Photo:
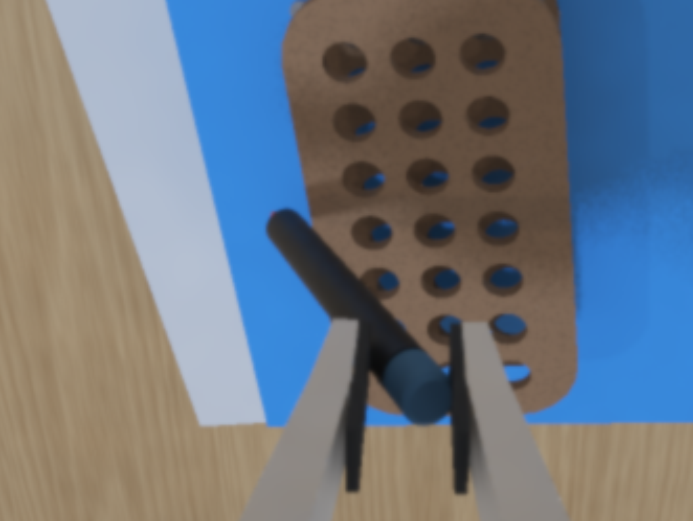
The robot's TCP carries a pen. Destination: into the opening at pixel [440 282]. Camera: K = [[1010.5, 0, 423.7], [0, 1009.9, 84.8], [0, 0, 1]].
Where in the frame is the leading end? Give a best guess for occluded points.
[273, 212]
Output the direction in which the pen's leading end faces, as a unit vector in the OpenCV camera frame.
[-0.38, -0.17, 0.91]
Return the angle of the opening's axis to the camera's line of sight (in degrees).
38 degrees
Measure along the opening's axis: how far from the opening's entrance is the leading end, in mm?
2.1 mm
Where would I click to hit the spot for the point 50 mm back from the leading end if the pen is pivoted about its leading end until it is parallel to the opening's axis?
[214, 361]
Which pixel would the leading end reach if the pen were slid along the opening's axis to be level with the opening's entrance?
[275, 207]
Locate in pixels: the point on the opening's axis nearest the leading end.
[440, 287]
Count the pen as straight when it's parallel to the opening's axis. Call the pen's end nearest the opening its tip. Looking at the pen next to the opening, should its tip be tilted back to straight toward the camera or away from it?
Its tip should be tilted back toward the camera.
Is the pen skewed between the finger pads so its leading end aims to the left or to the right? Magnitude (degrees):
left, 22 degrees
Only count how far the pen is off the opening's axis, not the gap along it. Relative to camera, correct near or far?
Far
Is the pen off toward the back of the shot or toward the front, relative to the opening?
Toward the front
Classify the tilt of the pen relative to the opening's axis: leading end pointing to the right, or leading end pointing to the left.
left
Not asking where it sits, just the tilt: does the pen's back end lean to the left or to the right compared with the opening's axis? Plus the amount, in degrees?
right, 23 degrees
